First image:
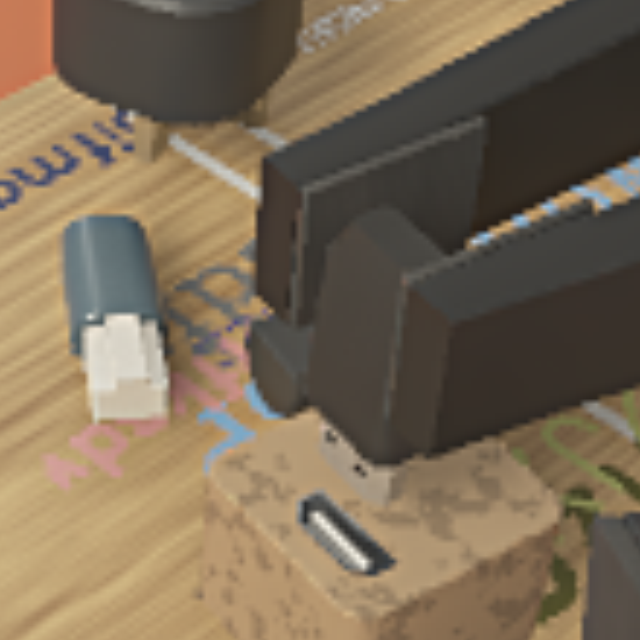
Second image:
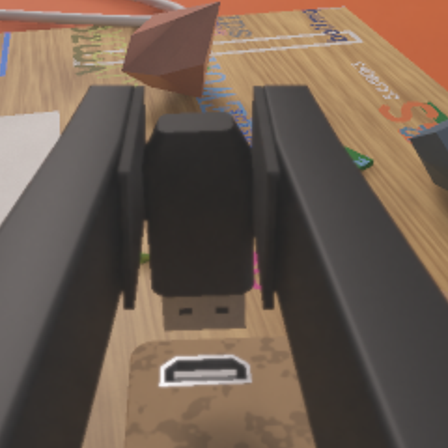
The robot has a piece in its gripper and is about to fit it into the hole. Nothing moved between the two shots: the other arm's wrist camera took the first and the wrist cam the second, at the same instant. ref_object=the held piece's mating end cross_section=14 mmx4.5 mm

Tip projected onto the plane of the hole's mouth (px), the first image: (345, 532)
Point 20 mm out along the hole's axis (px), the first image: (355, 427)
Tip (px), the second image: (204, 321)

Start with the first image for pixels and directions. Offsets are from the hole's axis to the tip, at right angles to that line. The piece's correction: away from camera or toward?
Toward the camera.

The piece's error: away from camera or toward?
Away from the camera.
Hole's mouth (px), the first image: (339, 535)
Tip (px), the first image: (354, 470)
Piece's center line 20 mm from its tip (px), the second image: (200, 224)
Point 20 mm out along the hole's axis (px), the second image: (204, 278)
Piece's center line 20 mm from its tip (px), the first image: (376, 358)
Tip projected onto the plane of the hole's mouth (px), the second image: (205, 374)
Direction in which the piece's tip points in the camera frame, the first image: [-0.03, 0.73, 0.68]

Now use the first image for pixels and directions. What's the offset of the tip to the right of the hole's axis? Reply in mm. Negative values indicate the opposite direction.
1
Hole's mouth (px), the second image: (205, 370)
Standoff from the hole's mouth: 12 mm

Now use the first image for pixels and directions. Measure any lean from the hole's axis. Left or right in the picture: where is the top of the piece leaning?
Right

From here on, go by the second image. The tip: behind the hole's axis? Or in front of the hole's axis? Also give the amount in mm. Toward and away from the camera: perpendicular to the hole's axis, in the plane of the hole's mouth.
1 mm in front

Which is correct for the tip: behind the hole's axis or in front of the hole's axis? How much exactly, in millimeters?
1 mm in front
